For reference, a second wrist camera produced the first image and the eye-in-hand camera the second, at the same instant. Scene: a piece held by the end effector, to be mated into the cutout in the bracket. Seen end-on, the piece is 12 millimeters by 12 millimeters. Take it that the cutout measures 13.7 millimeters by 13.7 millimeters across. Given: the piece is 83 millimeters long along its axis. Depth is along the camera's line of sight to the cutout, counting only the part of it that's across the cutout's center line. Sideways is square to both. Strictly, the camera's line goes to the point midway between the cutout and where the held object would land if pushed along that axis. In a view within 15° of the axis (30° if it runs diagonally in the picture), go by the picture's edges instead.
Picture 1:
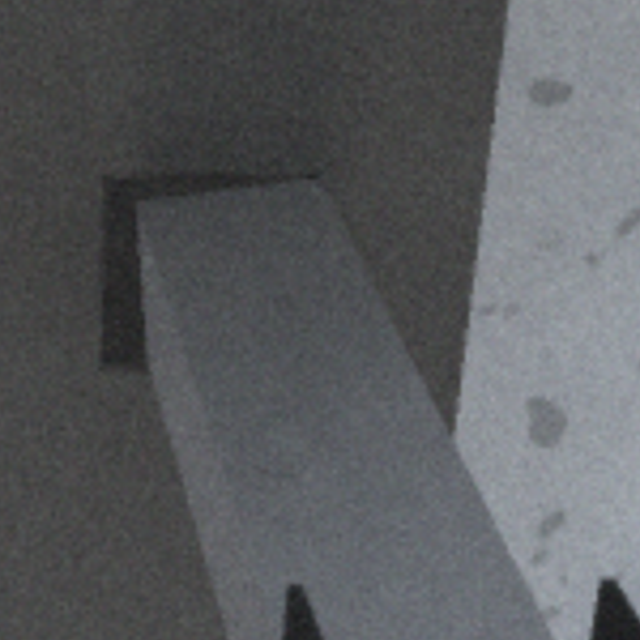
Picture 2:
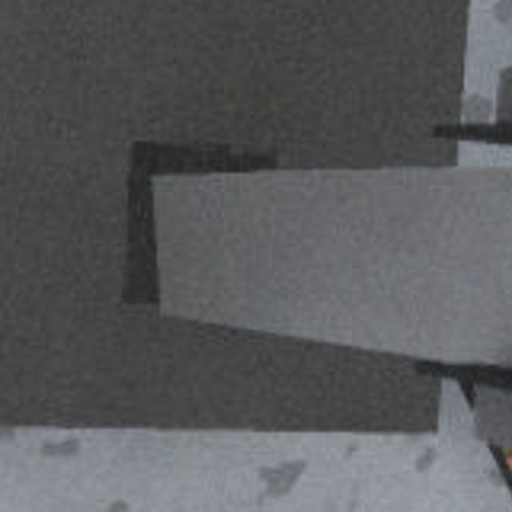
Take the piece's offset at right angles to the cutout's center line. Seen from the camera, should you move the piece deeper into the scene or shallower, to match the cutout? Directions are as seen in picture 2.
Shallower
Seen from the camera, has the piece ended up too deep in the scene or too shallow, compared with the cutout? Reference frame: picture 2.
Too deep
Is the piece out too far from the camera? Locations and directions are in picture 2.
Yes
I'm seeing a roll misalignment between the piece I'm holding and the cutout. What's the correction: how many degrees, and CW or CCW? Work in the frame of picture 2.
7° CW
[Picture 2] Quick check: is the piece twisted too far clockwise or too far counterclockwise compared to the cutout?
counterclockwise
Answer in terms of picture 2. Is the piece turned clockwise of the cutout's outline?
No.
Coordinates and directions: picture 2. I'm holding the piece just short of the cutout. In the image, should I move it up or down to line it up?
up
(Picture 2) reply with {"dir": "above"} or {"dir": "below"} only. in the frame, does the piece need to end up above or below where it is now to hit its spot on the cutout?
{"dir": "above"}
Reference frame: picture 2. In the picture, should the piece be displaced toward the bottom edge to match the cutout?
No
